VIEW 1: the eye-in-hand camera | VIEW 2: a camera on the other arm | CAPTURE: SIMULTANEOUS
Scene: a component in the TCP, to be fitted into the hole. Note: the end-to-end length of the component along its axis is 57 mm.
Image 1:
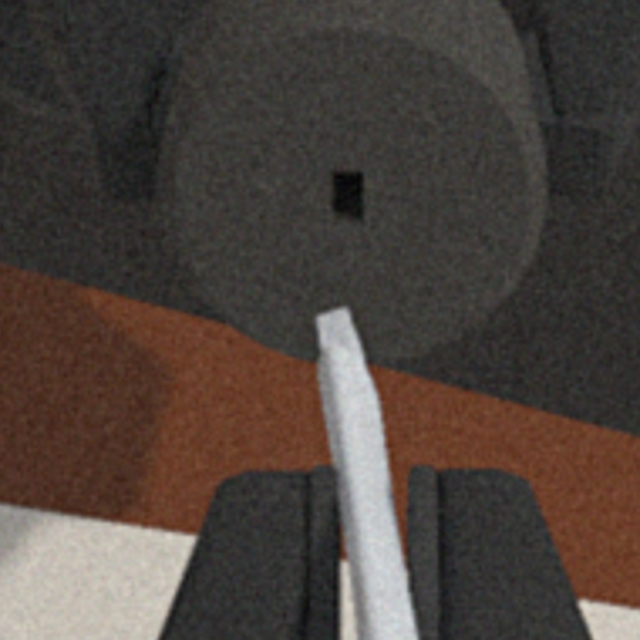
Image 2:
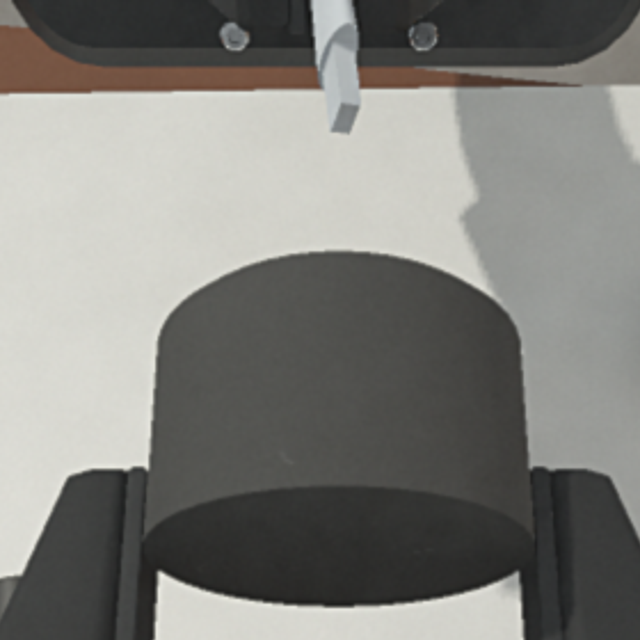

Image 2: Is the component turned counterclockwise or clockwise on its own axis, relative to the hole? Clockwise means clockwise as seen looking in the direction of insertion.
Counterclockwise

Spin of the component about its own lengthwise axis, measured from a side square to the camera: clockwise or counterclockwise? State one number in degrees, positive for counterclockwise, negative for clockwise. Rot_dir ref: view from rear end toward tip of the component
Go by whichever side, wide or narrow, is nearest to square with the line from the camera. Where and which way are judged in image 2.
22

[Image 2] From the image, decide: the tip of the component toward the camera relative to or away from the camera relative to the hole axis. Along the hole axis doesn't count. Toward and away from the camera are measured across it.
Toward

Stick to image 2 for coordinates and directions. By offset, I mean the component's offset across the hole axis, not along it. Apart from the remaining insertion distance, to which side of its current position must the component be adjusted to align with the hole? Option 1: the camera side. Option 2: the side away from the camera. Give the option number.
2

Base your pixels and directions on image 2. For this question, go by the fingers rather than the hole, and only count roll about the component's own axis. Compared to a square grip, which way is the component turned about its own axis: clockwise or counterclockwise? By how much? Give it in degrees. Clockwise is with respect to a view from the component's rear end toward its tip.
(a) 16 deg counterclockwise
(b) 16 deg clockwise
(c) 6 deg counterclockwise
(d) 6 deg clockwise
a

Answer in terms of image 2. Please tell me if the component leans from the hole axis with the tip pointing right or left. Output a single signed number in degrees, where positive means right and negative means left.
6

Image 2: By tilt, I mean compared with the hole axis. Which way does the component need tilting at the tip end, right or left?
Left
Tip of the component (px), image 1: (339, 334)
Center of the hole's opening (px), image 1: (347, 197)
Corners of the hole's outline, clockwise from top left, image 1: (330, 171), (363, 171), (363, 221), (332, 222)
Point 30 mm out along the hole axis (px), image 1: (343, 383)
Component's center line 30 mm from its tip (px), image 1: (382, 603)
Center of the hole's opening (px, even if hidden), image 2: (343, 342)
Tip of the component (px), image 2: (345, 119)
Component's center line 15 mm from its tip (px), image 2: (331, 12)
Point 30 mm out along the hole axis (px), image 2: (342, 102)
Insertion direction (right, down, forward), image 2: [0.00, 0.95, -0.32]
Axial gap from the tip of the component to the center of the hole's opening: 26 mm
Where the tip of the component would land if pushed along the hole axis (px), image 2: (346, 333)
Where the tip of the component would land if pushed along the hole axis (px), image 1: (344, 178)

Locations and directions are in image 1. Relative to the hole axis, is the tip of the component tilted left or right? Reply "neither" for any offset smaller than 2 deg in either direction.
Left

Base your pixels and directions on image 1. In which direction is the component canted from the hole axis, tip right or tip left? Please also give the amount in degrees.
Left, 6 deg
